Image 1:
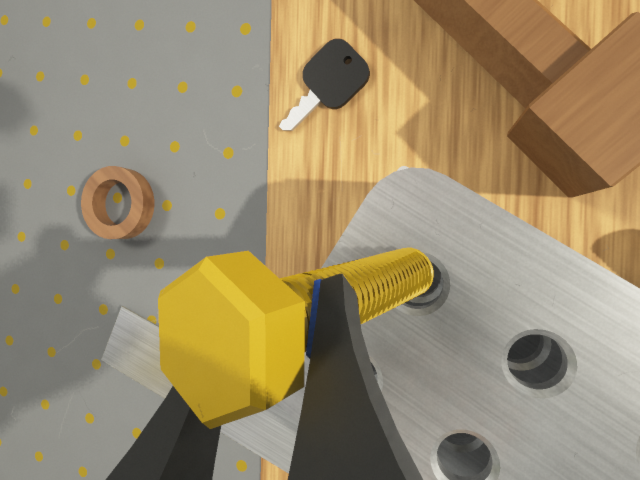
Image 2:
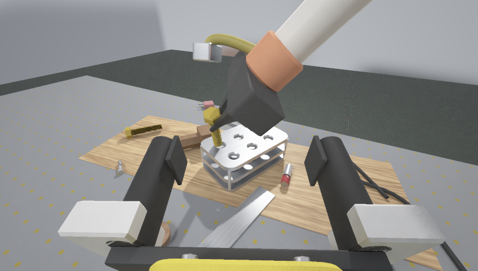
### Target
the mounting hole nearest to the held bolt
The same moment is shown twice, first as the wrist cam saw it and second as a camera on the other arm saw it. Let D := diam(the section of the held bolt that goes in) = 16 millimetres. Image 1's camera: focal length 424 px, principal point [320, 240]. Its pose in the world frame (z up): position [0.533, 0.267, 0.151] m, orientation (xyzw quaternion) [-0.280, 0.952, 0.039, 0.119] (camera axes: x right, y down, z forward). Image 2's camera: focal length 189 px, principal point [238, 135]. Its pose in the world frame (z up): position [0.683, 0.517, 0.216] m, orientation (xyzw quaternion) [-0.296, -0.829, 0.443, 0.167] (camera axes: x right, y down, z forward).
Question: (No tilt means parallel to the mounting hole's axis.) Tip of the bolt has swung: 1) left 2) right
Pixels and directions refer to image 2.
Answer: 2

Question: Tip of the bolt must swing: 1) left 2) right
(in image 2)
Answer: 1

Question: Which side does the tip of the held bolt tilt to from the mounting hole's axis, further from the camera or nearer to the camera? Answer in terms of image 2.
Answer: further
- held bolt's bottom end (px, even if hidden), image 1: [410, 272]
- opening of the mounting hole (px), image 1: [416, 283]
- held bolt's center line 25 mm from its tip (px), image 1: [373, 285]
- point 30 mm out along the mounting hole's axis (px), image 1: [413, 296]
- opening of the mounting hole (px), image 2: [220, 144]
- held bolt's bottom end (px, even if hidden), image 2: [218, 143]
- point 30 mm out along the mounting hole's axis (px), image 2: [219, 131]
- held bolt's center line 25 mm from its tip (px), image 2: [216, 135]
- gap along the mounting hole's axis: 3.8 mm
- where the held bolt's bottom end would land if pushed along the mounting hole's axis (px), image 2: [218, 145]
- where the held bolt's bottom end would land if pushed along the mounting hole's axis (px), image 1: [411, 271]
